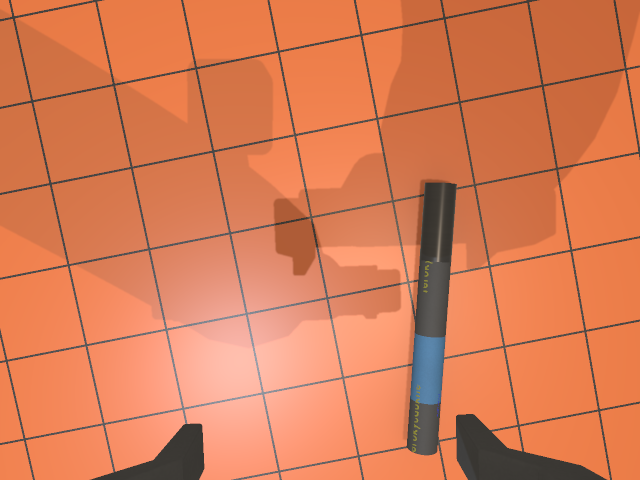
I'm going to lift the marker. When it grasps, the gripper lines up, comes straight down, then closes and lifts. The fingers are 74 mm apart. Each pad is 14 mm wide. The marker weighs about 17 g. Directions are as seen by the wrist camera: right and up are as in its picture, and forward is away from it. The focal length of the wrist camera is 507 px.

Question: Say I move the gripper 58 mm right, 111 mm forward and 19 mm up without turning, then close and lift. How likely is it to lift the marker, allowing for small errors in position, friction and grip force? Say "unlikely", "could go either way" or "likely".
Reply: unlikely

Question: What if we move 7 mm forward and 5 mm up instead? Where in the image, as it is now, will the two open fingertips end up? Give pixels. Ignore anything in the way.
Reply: (208, 420) and (450, 411)

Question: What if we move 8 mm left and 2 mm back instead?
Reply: (172, 450) and (429, 441)
